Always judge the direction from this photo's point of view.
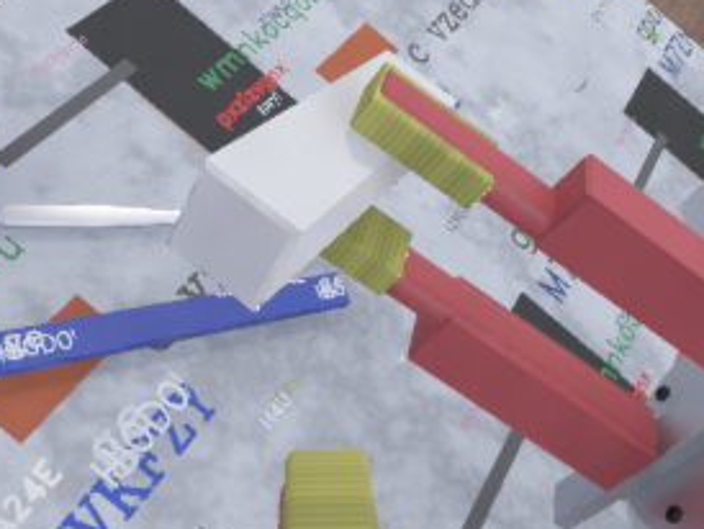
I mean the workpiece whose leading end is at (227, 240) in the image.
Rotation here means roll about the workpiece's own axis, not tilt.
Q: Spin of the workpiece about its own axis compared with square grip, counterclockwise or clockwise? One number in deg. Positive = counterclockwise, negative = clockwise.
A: 8

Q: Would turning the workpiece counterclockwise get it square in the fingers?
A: no
